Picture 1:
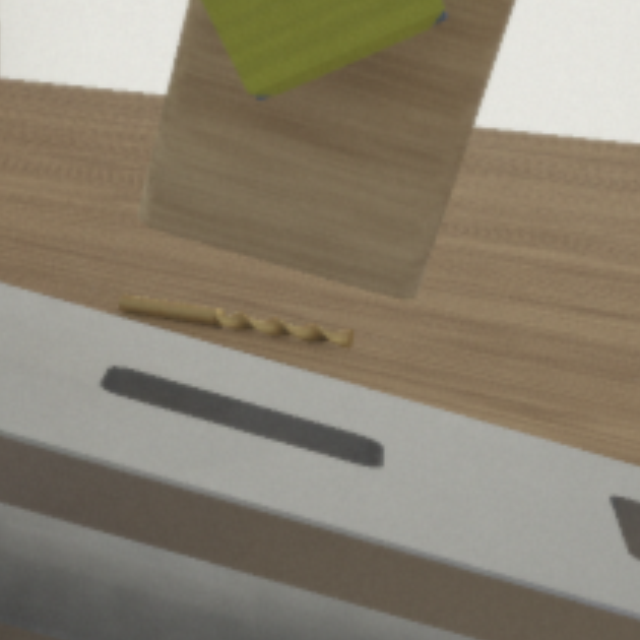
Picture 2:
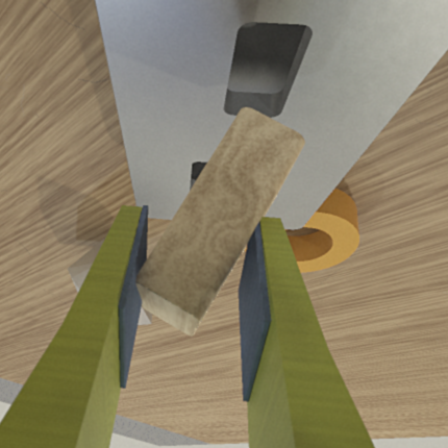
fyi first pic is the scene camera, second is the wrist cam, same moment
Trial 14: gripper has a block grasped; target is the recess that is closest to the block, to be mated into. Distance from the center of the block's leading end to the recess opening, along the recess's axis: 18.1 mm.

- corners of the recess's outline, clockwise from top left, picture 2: [239, 21], [316, 25], [279, 118], [222, 114]
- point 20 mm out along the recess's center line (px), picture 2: [254, 171]
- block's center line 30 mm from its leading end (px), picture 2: [178, 293]

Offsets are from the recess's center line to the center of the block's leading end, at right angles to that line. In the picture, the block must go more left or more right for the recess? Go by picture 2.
More left

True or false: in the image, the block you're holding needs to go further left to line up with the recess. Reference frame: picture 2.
True
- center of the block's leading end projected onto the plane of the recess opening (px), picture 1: [232, 411]
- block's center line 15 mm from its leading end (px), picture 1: [323, 94]
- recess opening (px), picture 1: [243, 416]
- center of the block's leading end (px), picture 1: [284, 229]
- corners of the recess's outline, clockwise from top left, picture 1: [111, 362], [383, 441], [383, 471], [96, 389]

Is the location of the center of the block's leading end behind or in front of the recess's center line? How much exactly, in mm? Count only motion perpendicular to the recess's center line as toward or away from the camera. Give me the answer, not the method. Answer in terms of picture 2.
in front, 1.1 mm

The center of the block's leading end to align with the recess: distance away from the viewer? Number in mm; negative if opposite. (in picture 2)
1.1
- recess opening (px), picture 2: [262, 76]
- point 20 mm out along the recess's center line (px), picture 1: [302, 214]

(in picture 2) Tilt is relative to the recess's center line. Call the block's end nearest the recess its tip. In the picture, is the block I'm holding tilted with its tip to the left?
No
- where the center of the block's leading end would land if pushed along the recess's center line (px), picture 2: [266, 73]
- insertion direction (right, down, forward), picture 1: [-0.27, 0.93, 0.25]
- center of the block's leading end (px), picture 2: [259, 159]

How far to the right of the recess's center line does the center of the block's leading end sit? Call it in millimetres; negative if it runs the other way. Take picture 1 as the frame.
-1.1

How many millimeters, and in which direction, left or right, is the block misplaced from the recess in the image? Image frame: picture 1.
1.1 mm, left
